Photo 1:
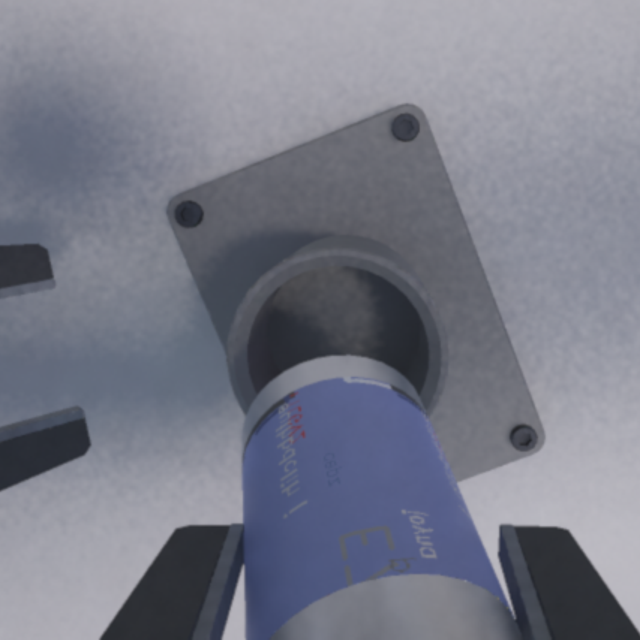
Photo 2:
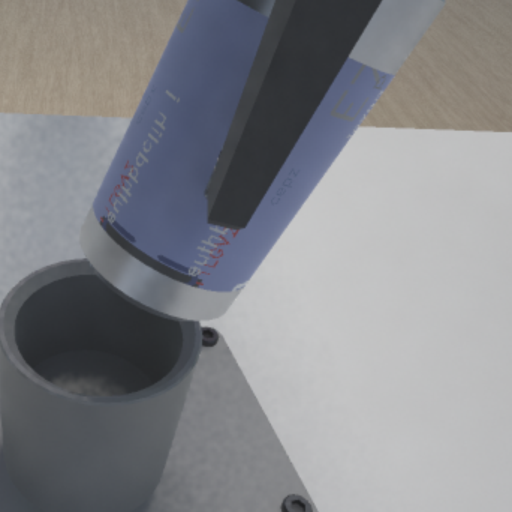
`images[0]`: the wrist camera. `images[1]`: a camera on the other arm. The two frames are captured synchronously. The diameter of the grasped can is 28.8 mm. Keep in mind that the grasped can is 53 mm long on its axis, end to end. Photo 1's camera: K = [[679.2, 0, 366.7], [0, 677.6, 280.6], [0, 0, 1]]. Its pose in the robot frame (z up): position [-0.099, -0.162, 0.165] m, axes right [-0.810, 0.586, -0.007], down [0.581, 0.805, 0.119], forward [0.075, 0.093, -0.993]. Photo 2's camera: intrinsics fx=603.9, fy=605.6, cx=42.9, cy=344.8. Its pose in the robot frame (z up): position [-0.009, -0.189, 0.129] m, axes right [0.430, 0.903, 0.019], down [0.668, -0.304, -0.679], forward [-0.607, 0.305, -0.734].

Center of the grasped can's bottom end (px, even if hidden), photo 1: [333, 426]
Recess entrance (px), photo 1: [337, 358]
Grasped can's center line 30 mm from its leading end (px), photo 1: [367, 579]
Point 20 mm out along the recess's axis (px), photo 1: [330, 390]
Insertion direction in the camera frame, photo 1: [0.01, -0.12, 0.99]
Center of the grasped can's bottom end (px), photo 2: [150, 274]
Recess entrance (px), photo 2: [99, 322]
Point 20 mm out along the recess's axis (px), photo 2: [109, 238]
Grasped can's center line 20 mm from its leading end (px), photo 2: [209, 172]
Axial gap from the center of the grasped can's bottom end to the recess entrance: 13.5 mm
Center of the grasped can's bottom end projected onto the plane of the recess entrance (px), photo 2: [139, 328]
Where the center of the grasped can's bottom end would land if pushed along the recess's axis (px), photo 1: [337, 401]
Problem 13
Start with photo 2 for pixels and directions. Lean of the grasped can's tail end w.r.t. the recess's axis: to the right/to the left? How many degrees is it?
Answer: Right, 18 degrees
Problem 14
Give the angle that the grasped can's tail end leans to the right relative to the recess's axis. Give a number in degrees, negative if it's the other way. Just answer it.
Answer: 18
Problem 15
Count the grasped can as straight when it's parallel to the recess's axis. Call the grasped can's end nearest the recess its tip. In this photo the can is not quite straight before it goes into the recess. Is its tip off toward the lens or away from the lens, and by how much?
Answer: Toward the lens, 11°
